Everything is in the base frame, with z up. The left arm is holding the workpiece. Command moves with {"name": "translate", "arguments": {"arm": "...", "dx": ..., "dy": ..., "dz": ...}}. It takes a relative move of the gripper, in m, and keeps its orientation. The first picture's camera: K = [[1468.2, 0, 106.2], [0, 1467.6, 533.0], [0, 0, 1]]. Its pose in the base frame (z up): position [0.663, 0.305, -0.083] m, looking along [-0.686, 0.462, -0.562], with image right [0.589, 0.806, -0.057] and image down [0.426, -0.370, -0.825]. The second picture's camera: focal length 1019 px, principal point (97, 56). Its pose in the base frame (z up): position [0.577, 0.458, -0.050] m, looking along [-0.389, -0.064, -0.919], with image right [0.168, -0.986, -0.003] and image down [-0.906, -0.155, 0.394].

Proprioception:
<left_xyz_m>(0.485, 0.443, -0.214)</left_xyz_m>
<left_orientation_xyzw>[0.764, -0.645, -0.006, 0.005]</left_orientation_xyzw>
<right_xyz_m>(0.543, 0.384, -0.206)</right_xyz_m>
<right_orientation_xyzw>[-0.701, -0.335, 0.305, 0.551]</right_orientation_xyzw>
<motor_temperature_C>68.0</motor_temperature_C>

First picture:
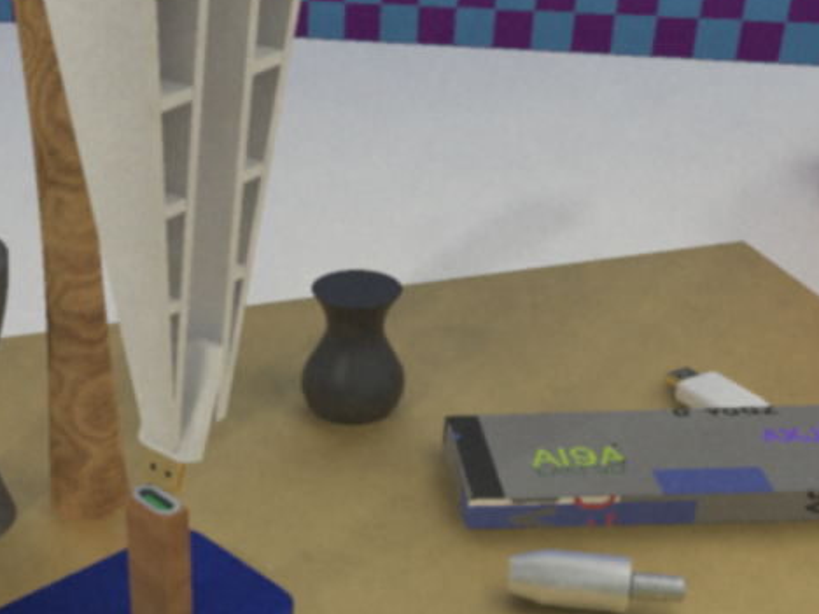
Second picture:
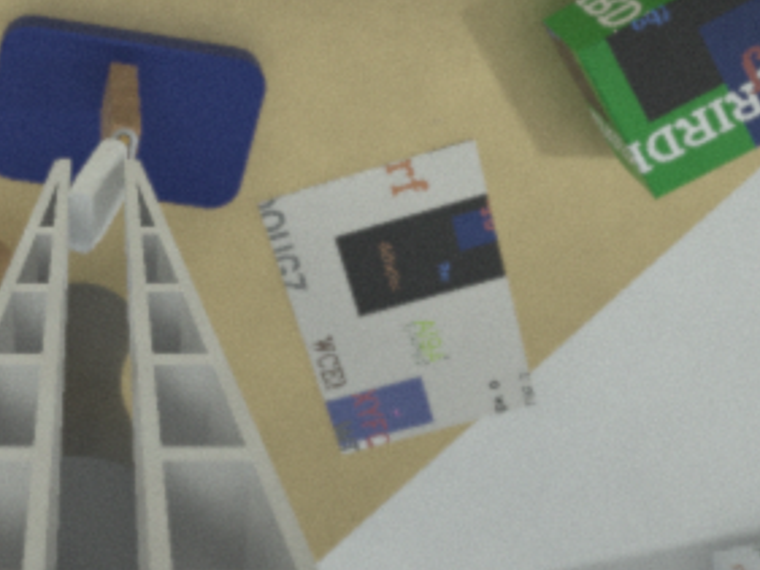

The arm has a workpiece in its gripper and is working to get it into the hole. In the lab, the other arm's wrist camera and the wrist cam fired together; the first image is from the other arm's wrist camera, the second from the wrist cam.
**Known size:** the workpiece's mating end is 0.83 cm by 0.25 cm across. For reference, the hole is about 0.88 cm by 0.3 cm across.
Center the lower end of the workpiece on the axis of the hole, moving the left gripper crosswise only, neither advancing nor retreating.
{"name": "translate", "arguments": {"arm": "left", "dx": -0.002, "dy": 0.000, "dz": 0.000}}
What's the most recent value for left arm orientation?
[0.764, -0.645, -0.006, 0.005]
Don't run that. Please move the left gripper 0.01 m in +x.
{"name": "translate", "arguments": {"arm": "left", "dx": 0.010, "dy": 0.000, "dz": 0.000}}
